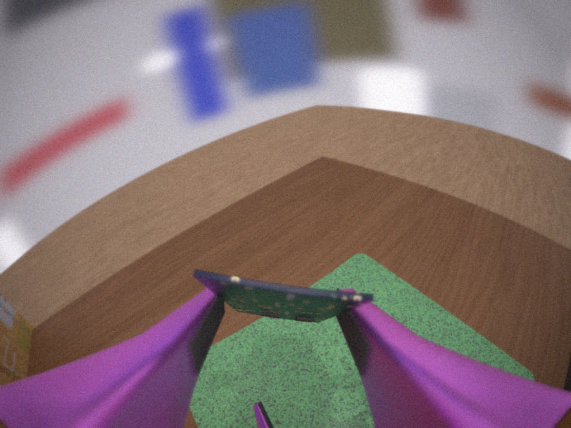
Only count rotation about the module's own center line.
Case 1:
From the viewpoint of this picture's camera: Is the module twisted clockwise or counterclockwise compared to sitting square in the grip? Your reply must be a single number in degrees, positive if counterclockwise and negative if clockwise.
-8

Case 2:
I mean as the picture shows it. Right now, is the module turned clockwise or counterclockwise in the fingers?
clockwise

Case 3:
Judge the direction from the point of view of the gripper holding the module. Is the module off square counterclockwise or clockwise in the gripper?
clockwise

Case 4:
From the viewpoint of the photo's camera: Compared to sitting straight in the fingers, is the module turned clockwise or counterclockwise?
clockwise
